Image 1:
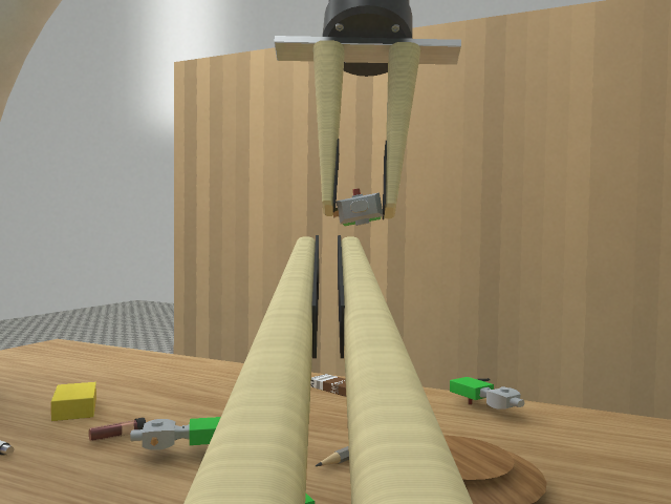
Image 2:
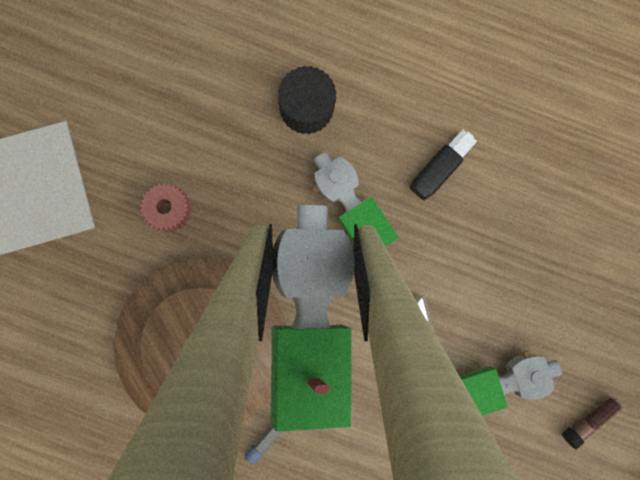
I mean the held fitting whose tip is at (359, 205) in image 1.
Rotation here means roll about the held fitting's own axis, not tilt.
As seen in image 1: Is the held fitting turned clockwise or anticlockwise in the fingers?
Anticlockwise

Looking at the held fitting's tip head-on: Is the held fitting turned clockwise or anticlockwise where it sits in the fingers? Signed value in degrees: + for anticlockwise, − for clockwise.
13

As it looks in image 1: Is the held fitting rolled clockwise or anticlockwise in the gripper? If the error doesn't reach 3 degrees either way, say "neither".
Anticlockwise
